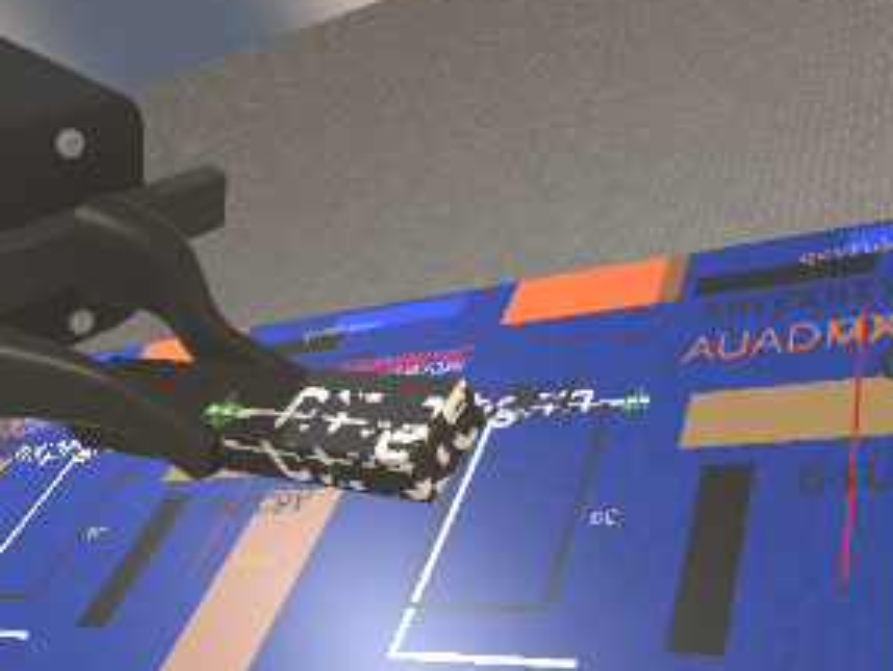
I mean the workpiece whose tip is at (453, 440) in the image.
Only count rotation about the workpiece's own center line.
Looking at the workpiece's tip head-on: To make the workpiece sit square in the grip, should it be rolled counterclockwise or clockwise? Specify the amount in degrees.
19 deg clockwise
